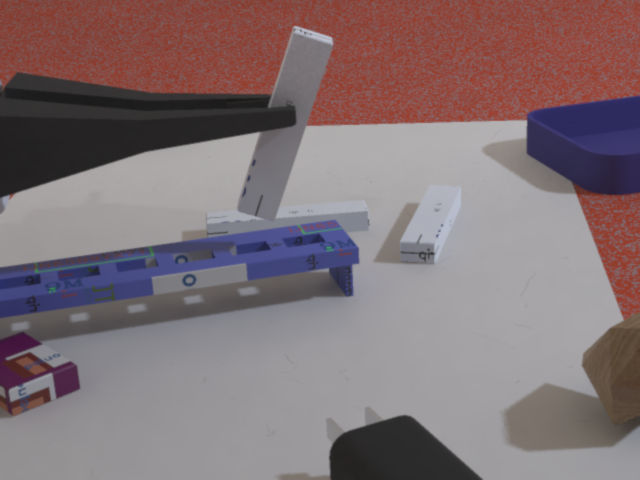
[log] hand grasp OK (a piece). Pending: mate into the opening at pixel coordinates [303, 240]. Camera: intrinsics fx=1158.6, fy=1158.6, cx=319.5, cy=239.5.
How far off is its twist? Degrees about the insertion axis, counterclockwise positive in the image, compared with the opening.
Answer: -13
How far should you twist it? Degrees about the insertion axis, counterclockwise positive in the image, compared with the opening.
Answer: +13
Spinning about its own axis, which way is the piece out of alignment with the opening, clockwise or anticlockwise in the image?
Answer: It's out clockwise.
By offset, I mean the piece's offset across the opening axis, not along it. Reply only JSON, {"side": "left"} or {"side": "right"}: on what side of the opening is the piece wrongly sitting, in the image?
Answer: {"side": "left"}
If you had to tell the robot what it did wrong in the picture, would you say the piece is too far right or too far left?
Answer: I'd say it's too far left.
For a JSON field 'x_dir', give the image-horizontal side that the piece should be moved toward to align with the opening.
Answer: right
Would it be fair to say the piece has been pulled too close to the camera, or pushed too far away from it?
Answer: pulled
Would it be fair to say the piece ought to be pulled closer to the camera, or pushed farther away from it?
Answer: pushed
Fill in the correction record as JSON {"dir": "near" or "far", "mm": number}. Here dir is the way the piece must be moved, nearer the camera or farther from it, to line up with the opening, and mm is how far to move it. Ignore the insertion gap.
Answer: {"dir": "far", "mm": 3.8}
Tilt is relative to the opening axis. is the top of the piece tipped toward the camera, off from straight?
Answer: yes
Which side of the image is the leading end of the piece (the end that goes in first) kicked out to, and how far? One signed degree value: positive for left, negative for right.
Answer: 21°
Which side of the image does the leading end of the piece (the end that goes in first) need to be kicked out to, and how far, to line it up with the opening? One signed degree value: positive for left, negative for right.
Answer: -21°
